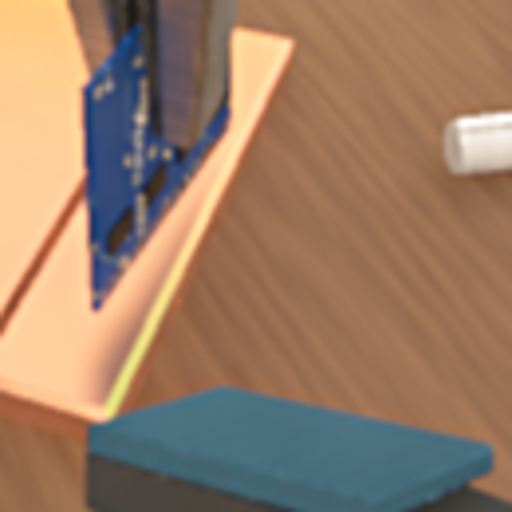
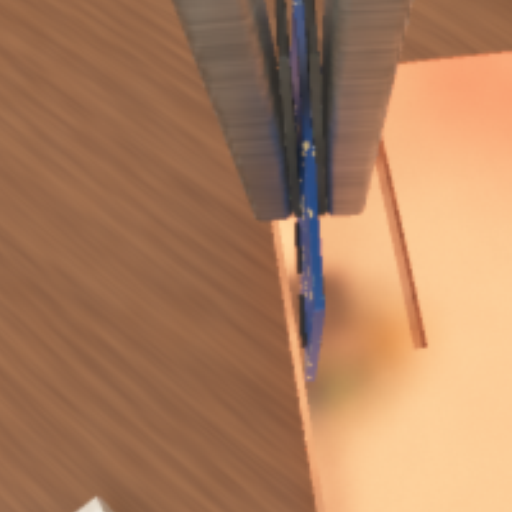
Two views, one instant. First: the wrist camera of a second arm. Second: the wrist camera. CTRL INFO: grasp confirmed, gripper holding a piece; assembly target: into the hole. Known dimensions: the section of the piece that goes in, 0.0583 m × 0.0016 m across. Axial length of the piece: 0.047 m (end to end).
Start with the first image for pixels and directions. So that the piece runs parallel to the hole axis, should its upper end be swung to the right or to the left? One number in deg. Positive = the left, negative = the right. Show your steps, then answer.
Bottom at (166, 213)
10 mm back along its center line: (166, 170)
If it were straight, that would be at (166, 172)
The difference has a component of 0.8 px to the left
At about 5.49 px/mm, that's 0.8 / 5.49 = 0.1 mm
Its upper end leans asin(0.1 / 10) = 1° that way, so its bottom points to the right
So: -1
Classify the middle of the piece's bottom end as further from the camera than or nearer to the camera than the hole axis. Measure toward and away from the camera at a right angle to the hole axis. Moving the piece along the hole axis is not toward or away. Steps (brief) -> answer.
The first image: bottom at (166, 213), hole at (58, 228)
The second image: bottom at (302, 237), hole at (392, 213)
Let g be the gap along the axis, d the offset away from the first image's camera, and s the offset to the right in the first image
s ≈ 20.4 mm
In the first image it looks 1.9 mm out along the axis: 0.73 g + 0.69 d - 0.04 s = 1.9
In the second image it looks -8.1 mm out along the axis: 0.43 g - 0.67 d - 0.61 s = -8.1
Solving: g = 6.1 mm, d = -2.5 mm
So: nearer
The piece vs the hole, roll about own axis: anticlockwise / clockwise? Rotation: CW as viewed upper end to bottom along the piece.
clockwise
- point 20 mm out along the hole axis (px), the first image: (54, 148)
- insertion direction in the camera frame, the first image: [0.04, 0.81, 0.58]
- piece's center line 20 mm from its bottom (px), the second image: (303, 196)
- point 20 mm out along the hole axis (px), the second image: (400, 168)
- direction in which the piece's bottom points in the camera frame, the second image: [-0.02, 0.31, 0.95]
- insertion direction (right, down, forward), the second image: [0.02, 0.34, 0.94]
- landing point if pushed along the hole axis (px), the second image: (302, 249)
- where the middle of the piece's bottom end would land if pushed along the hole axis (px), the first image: (166, 236)
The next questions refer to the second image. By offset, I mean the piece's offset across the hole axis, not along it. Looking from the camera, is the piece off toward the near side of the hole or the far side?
Near side
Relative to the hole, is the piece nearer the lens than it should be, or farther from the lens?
Nearer
